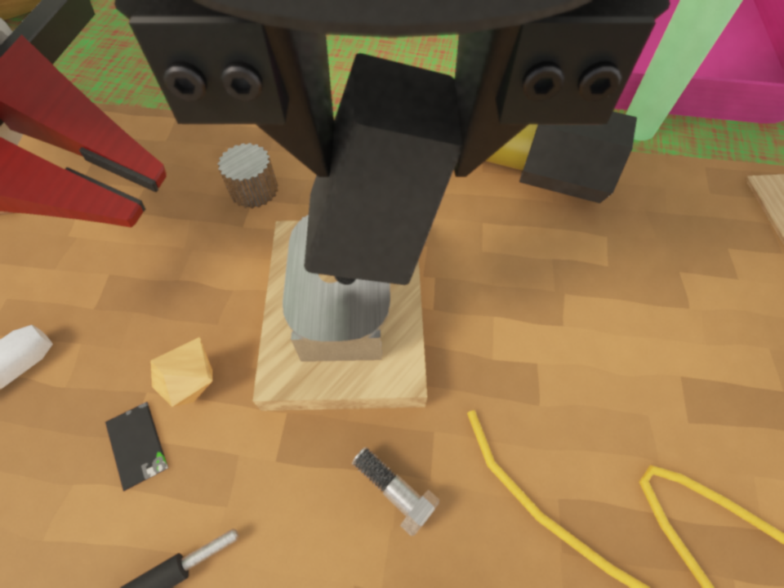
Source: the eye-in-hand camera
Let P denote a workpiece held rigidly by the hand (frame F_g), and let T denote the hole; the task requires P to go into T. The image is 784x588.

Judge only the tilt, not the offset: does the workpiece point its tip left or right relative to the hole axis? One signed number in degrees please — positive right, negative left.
-16
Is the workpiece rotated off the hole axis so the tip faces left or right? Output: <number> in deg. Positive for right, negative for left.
-16
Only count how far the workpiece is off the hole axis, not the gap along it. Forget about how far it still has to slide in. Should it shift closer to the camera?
No
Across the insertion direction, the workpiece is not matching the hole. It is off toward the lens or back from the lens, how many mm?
Toward the lens, 7.3 mm.
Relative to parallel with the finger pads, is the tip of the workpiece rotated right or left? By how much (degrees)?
left, 16°
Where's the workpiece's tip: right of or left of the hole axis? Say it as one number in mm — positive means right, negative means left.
4.4
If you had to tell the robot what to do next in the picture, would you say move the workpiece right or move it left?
I'd say move it left.
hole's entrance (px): (331, 271)
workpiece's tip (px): (345, 275)
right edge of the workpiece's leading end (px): (356, 275)
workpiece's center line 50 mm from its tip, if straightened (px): (327, 166)
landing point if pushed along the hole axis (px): (347, 286)
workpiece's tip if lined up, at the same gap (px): (328, 260)
